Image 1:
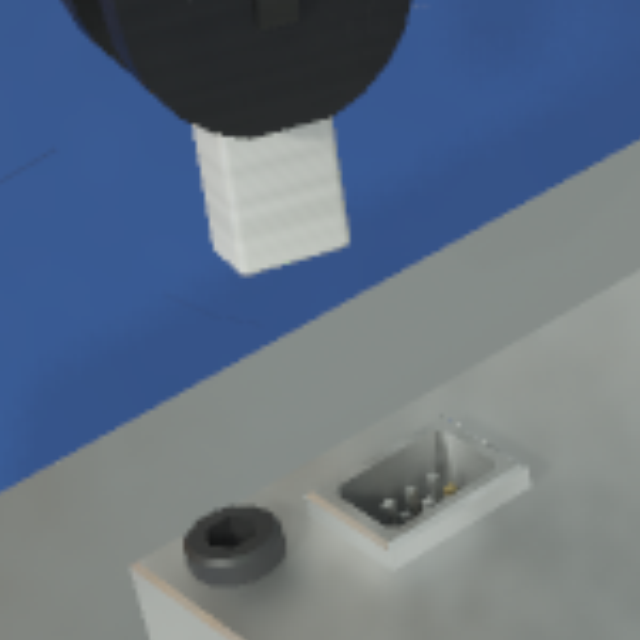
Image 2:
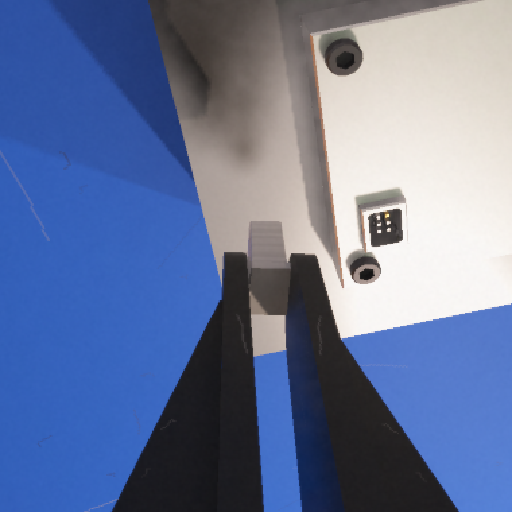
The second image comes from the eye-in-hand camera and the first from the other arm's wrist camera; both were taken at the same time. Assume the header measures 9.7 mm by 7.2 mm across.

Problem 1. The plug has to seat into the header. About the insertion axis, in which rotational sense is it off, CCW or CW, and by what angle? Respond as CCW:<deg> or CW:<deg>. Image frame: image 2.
CW:13
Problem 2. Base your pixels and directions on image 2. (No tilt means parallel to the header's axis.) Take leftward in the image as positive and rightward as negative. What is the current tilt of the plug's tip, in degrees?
-3°
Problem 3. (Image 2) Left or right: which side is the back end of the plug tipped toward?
Left
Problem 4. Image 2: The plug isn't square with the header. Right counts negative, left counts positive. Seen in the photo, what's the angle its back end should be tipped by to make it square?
-3°
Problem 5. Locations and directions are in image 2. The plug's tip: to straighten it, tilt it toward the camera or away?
Toward, by 7°.
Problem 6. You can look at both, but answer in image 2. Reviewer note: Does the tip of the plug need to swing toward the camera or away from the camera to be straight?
The tip needs to swing 7° toward the camera.
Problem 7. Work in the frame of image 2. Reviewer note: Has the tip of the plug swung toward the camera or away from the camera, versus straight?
The tip has swung 7° away from the camera.
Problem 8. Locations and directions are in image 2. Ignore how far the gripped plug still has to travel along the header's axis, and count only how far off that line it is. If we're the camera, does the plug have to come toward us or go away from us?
away from us
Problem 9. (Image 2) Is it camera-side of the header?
Yes.
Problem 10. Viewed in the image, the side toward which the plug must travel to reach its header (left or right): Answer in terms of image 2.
Right
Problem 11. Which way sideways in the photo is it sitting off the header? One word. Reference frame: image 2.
left
